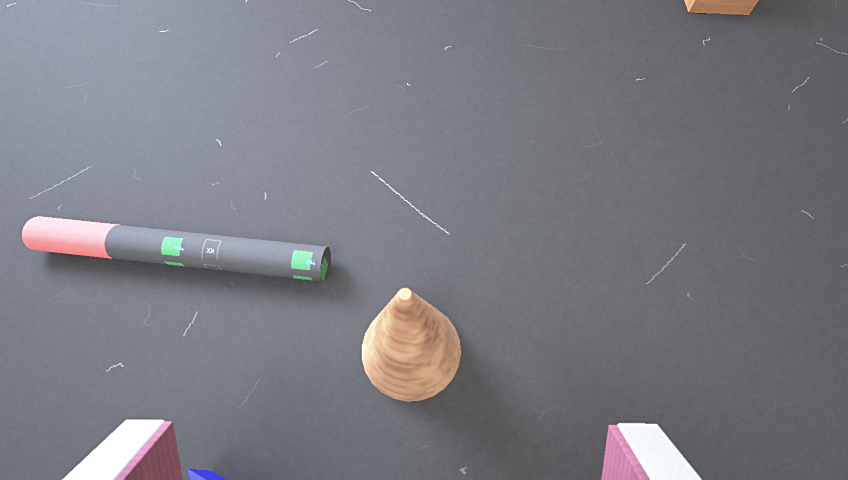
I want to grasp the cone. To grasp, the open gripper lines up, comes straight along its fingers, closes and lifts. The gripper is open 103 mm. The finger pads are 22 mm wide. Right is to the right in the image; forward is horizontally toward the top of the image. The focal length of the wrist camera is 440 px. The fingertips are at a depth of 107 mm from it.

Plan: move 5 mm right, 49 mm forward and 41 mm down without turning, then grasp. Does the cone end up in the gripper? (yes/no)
yes

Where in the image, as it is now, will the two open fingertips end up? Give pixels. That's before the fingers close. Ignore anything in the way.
(281, 320) and (552, 322)

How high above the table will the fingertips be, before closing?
28 mm
